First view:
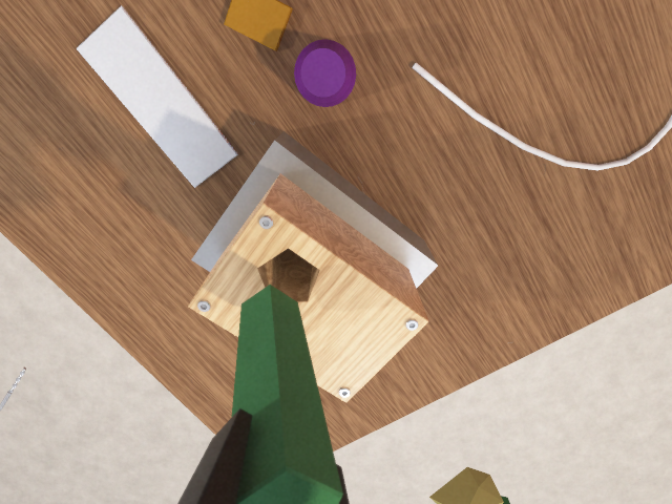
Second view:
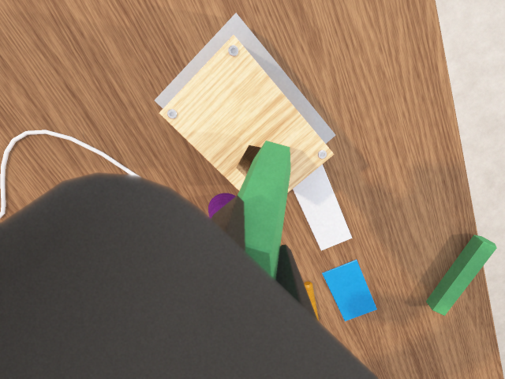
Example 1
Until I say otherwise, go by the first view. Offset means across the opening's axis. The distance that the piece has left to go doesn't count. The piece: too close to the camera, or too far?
Too far
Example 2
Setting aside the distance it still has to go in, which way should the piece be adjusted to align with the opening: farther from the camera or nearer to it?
Nearer
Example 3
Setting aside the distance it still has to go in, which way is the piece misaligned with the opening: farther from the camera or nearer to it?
Farther
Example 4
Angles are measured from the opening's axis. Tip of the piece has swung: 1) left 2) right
1
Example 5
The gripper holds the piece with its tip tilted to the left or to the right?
The tip is tilted to the left.
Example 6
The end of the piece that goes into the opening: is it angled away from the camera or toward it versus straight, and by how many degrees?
Away from the camera, 9°
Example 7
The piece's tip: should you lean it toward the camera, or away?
toward
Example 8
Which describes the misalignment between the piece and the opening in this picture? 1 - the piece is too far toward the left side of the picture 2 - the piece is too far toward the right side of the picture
1
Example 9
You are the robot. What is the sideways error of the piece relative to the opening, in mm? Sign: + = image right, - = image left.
-4.1 mm
